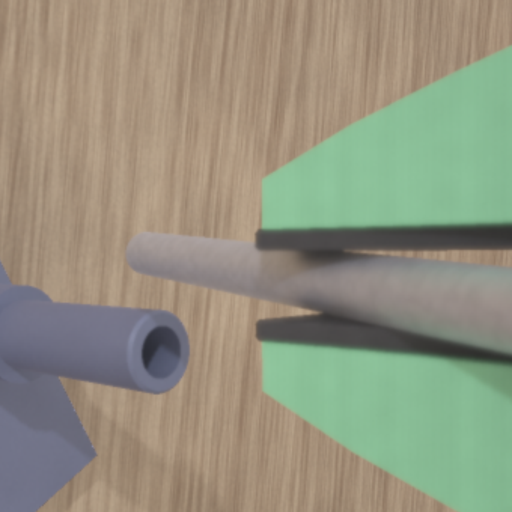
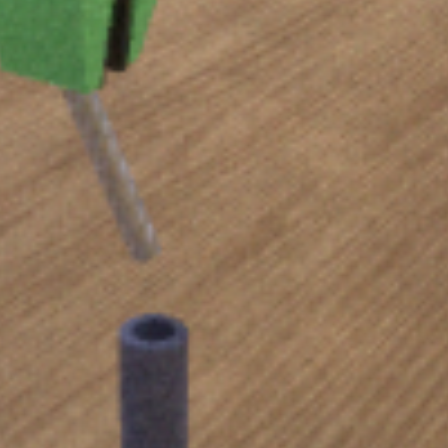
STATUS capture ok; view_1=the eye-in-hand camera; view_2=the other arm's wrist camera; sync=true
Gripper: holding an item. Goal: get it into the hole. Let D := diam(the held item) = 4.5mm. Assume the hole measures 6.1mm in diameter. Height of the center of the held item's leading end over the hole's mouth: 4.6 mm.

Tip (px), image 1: (146,253)
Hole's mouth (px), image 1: (161,352)
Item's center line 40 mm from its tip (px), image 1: (392,291)
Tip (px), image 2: (146,255)
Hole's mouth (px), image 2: (153,330)
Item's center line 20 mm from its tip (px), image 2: (94,129)
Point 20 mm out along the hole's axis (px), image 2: (152,198)
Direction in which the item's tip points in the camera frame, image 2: [0.40, 0.84, 0.36]
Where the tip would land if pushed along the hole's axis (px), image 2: (147,283)
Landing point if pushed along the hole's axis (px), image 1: (116,253)

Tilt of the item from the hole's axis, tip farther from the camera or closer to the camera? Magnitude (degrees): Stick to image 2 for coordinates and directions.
Closer, 7°

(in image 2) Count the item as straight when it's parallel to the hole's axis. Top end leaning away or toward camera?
away

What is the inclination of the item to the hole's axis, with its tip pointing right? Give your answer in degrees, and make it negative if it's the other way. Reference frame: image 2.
20

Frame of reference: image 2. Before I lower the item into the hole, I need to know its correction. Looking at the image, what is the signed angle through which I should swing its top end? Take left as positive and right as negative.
-20°

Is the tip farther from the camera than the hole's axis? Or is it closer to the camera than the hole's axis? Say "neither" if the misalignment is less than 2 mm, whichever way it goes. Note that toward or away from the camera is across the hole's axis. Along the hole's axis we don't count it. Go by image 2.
Farther

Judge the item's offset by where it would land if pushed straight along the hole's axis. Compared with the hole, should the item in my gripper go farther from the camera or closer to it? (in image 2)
It should go closer to the camera.
